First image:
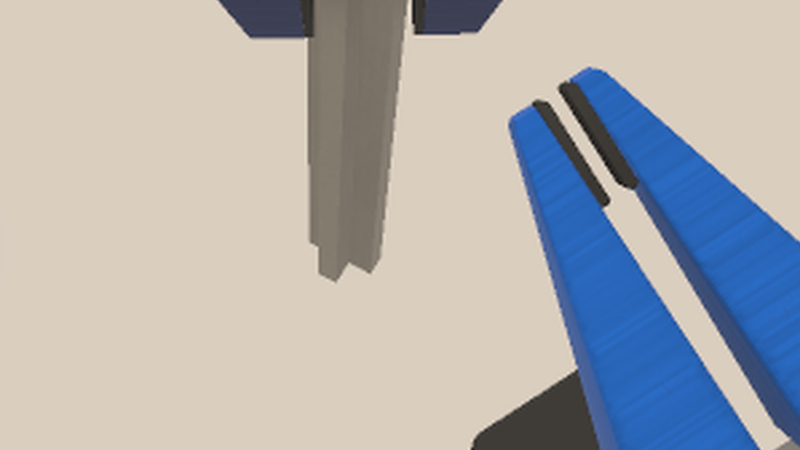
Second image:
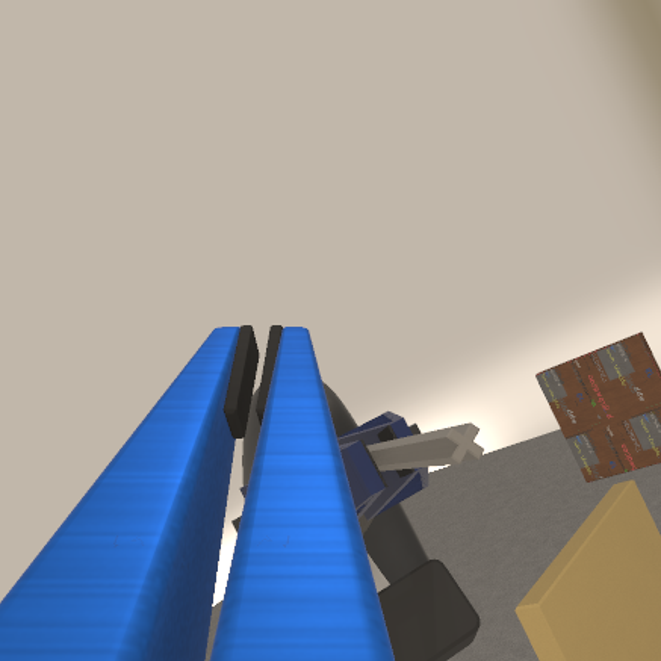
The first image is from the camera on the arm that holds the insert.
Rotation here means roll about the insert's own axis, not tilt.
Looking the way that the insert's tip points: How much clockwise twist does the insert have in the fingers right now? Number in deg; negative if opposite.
30.1
